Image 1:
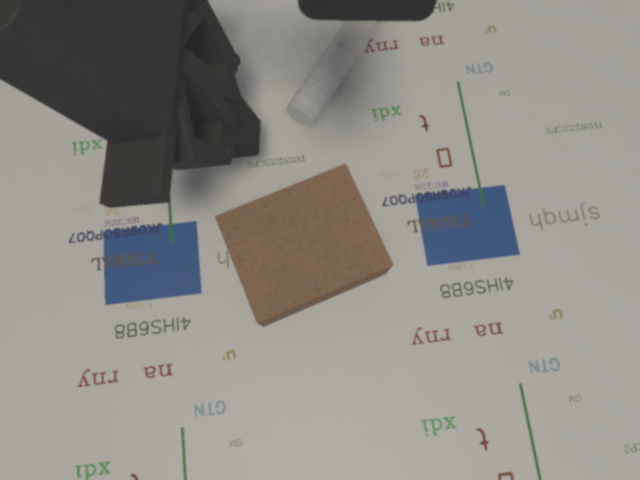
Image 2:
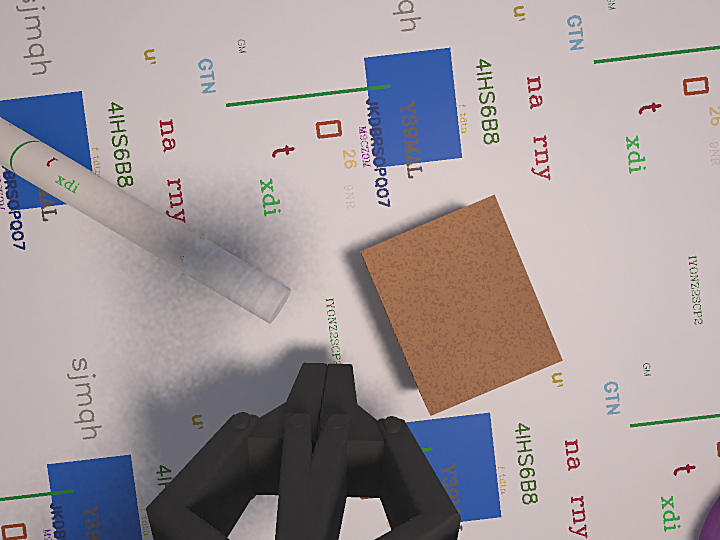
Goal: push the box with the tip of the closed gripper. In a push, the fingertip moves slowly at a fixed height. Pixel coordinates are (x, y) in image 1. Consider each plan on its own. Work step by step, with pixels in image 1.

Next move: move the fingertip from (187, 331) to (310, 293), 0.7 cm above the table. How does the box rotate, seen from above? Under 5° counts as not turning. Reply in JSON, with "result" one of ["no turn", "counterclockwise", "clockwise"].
Center of mass: (303, 246)
Looking along the push, its line passes 2.1 cm right of the center of mass.
Pushing on the right turns it counterclockwise.
Answer: {"result": "counterclockwise"}

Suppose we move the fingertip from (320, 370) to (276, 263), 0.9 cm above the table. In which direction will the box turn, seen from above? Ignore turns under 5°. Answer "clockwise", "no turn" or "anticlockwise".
Center of mass: (303, 246)
Looking along the push, its line passes 1.5 cm left of the center of mass.
Pushing on the left turns it clockwise.
Answer: clockwise

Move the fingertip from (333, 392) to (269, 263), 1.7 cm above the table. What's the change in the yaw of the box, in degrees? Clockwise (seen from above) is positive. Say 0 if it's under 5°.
Center of mass: (303, 246)
Looking along the push, its line passes 1.7 cm left of the center of mass.
Pushing on the left turns it clockwise.
Answer: 41

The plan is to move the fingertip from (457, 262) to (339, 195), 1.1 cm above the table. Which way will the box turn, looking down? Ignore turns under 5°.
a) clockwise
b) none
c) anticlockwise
Center of mass: (303, 246)
Looking along the push, its line passes 3.1 cm right of the center of mass.
Pushing on the right turns it counterclockwise.
Answer: c

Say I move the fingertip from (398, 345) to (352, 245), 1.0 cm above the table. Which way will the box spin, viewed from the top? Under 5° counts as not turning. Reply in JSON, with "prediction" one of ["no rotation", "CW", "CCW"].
Center of mass: (303, 246)
Looking along the push, its line passes 2.2 cm right of the center of mass.
Pushing on the right turns it counterclockwise.
Answer: {"prediction": "CCW"}
